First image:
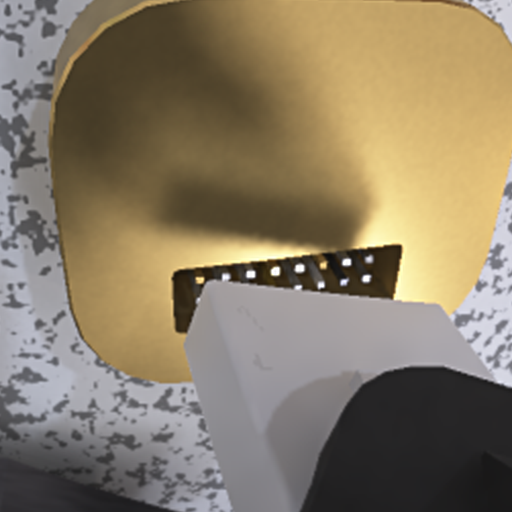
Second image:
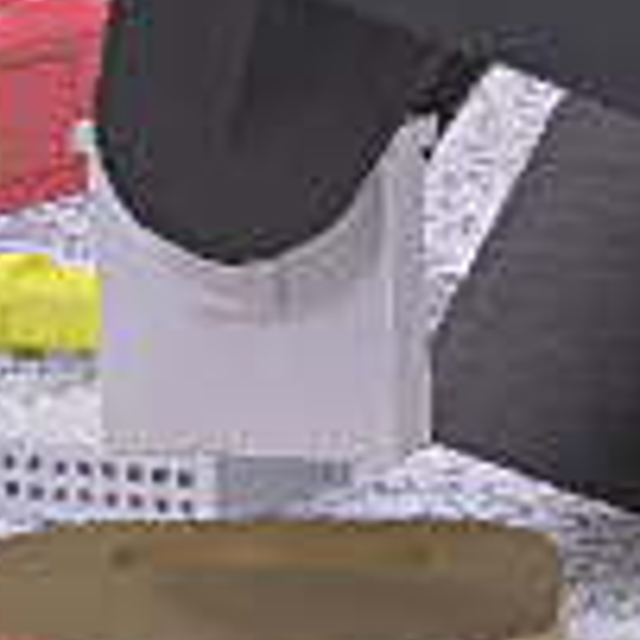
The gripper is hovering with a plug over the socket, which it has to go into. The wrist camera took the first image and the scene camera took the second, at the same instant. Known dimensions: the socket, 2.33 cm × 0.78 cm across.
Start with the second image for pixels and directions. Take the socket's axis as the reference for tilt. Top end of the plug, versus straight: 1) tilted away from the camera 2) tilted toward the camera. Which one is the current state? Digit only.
1
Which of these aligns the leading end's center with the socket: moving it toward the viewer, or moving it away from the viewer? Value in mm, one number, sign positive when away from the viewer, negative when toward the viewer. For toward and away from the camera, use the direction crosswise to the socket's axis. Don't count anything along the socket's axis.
2.3
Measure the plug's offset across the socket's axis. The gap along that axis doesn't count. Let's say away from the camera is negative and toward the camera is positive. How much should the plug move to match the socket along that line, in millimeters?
-2.3 mm
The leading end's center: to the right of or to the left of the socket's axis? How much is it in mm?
left, 0.1 mm
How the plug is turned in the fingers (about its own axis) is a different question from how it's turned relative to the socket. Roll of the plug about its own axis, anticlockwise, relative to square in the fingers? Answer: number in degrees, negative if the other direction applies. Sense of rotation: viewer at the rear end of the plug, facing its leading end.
0
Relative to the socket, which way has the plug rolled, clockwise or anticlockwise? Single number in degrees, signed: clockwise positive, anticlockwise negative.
17
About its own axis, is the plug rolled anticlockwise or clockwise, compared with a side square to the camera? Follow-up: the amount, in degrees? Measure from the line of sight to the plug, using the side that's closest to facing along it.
clockwise, 23 degrees
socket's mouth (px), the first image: (291, 289)
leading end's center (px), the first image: (319, 325)
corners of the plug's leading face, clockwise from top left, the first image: (205, 276), (442, 302), (408, 361), (180, 347)
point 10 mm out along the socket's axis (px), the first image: (325, 357)
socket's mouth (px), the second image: (271, 553)
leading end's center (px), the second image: (266, 448)
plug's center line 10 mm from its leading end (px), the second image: (261, 311)
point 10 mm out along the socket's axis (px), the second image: (266, 419)
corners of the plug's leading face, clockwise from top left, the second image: (99, 452), (143, 432), (434, 445), (396, 466)
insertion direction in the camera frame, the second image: [0.02, 0.97, 0.25]
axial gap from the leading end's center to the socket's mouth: 8.4 mm
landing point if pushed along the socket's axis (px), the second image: (270, 561)
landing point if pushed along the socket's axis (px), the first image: (291, 270)
